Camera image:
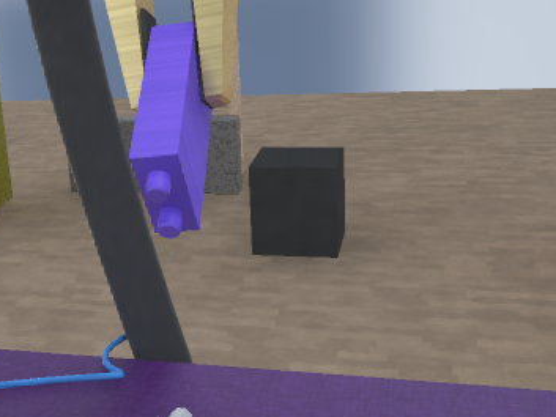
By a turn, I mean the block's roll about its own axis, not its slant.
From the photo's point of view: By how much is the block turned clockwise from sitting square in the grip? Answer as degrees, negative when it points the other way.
4

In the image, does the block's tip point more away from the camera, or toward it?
Toward

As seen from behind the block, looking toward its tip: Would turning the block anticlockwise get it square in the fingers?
No
